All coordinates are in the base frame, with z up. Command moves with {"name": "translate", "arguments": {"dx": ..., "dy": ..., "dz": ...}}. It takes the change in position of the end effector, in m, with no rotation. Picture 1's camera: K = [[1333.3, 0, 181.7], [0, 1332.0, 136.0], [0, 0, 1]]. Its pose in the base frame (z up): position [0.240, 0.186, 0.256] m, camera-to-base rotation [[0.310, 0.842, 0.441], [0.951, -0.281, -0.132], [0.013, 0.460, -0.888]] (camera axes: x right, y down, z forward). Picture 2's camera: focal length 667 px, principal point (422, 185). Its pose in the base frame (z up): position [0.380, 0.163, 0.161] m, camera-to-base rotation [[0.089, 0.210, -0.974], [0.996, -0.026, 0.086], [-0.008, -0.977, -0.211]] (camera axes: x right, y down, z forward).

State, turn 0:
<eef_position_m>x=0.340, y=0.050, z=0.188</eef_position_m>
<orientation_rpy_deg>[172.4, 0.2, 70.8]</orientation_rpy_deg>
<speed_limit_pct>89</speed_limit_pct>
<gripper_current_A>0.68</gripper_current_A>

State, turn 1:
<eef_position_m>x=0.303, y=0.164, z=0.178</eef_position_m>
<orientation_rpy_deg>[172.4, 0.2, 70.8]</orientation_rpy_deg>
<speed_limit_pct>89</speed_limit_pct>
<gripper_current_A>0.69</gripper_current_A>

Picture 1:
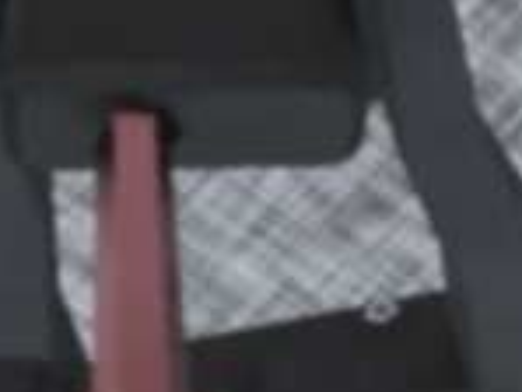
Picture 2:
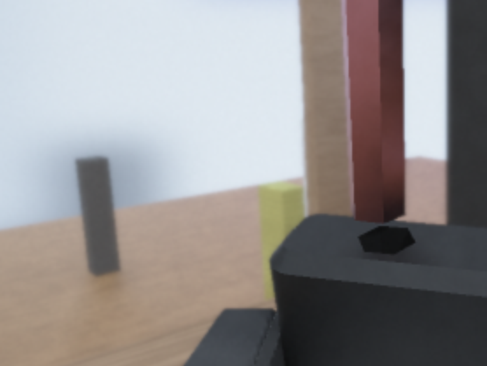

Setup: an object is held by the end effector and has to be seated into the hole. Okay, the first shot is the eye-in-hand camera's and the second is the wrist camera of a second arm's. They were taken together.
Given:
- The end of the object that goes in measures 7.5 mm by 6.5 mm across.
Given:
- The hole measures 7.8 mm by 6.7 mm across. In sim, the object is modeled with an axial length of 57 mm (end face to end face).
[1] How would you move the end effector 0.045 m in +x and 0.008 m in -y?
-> {"name": "translate", "arguments": {"dx": 0.045, "dy": -0.008, "dz": 0.000}}
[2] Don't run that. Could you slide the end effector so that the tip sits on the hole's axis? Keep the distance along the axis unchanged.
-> {"name": "translate", "arguments": {"dx": 0.002, "dy": 0.001, "dz": 0.000}}
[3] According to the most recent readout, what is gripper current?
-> 0.69 A
